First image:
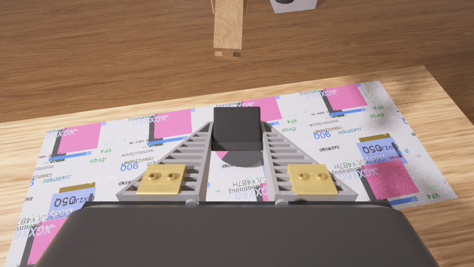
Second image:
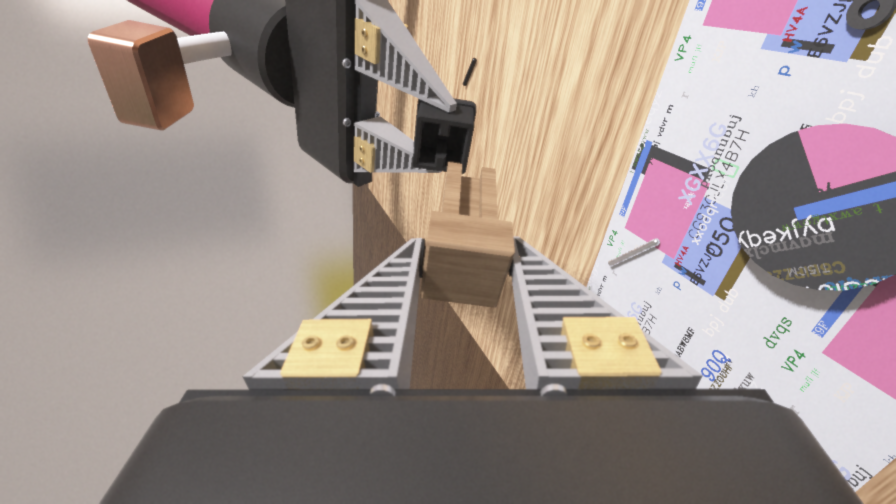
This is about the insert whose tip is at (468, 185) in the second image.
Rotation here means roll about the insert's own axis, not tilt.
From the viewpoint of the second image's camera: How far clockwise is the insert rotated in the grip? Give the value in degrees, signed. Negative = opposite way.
9.5
